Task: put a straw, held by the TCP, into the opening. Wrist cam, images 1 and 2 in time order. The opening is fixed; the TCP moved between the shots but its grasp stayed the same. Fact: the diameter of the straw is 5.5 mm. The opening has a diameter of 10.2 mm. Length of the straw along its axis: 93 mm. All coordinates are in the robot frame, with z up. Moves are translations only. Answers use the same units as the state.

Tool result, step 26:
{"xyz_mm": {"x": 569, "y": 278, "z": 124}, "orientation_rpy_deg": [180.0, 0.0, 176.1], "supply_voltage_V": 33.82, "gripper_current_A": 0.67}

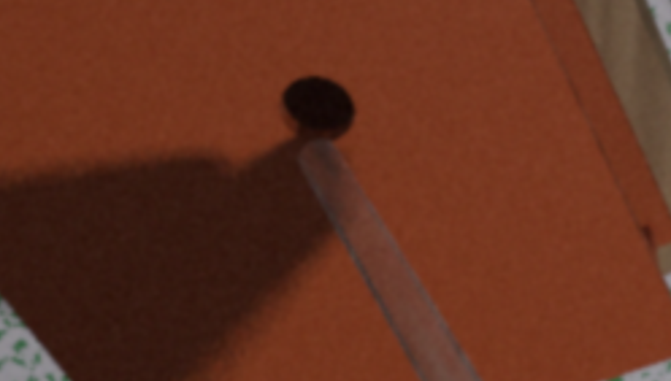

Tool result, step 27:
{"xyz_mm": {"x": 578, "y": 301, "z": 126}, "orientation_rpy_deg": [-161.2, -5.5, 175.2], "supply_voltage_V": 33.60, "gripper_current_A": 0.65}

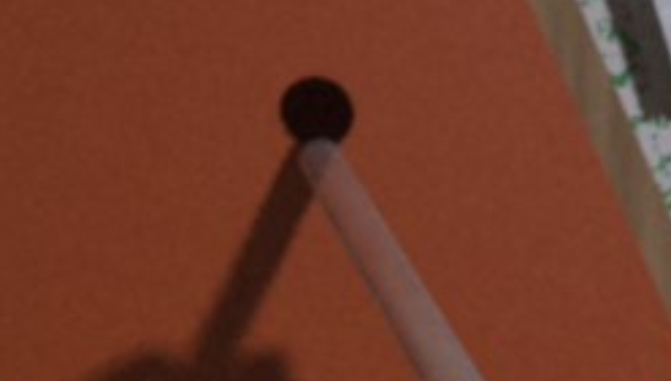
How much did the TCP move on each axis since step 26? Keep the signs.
{"x": 9, "y": 23, "z": 2}
